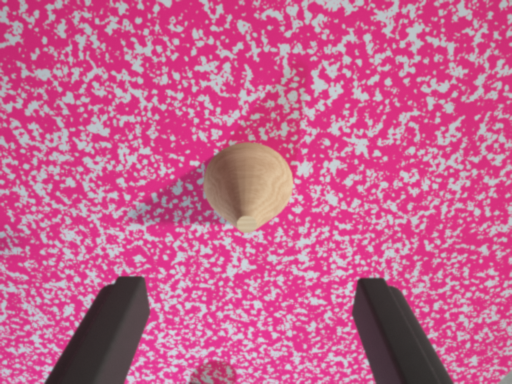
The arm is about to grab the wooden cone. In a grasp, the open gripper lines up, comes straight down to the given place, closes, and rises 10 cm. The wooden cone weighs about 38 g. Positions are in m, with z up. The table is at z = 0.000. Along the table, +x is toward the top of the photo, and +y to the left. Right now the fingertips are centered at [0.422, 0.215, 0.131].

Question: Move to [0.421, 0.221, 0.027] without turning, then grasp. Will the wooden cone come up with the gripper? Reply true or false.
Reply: false

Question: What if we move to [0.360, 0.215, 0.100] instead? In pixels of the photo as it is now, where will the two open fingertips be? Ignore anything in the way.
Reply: [185, 351] and [319, 352]

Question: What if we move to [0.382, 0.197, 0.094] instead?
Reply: [223, 305] and [361, 306]

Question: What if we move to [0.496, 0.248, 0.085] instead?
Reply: [61, 32] and [249, 34]

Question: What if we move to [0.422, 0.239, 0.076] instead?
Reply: [130, 210] and [269, 212]
